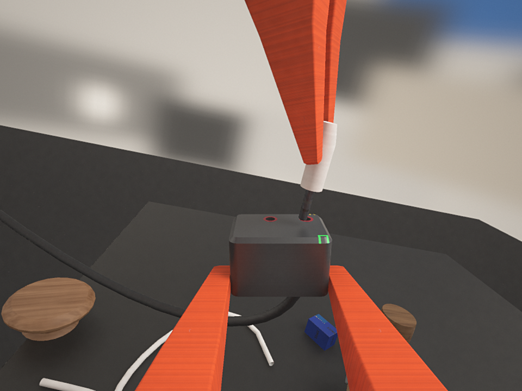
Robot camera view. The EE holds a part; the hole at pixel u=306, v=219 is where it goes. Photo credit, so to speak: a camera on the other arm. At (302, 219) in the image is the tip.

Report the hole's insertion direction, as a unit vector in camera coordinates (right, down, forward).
[0.00, 0.95, 0.31]
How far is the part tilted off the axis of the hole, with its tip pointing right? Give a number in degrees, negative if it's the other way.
-12
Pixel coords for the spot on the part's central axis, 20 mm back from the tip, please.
(315, 173)
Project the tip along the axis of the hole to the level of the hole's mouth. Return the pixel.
(302, 224)
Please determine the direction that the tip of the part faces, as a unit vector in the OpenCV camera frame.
[-0.20, 0.92, 0.35]
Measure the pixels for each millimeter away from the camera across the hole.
0.9
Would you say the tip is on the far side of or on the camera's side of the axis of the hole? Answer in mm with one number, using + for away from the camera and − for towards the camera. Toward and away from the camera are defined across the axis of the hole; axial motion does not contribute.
-6.6
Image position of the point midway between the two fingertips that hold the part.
(318, 159)
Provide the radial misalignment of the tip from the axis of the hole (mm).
6.8
